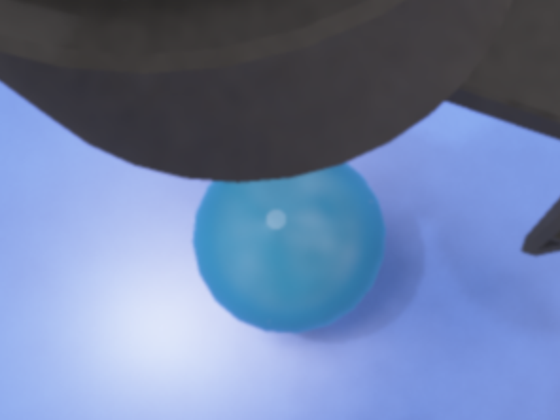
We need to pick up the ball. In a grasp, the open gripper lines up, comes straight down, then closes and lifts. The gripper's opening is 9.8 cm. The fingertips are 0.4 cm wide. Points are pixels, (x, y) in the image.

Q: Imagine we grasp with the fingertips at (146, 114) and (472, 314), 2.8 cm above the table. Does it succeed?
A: Yes.
